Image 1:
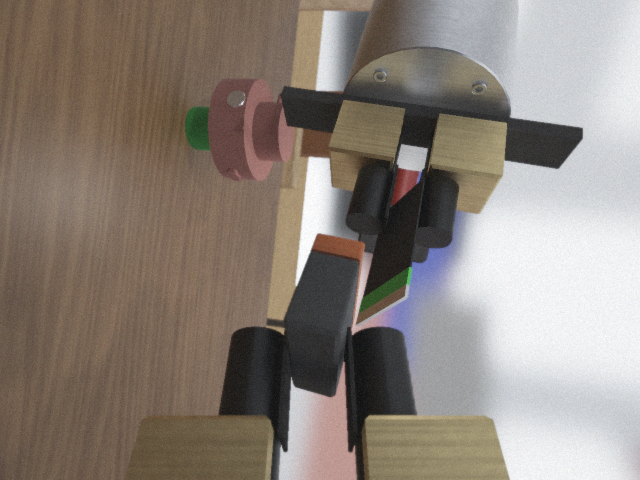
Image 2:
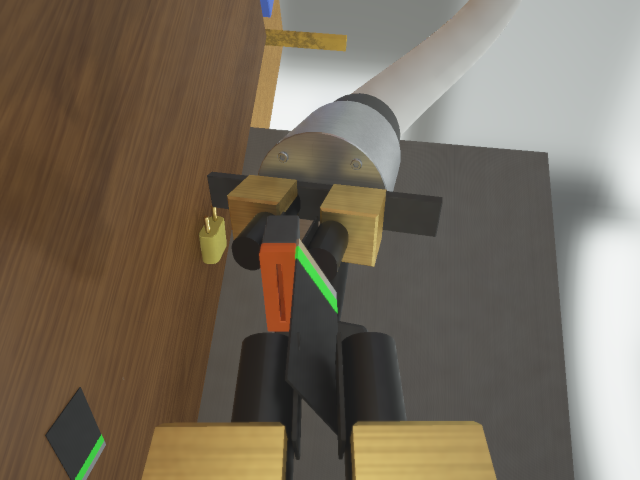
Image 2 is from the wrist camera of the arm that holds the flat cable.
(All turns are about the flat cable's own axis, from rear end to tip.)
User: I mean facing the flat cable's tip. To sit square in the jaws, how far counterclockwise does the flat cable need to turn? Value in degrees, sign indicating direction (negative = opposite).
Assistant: 29
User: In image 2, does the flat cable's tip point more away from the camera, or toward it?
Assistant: Away
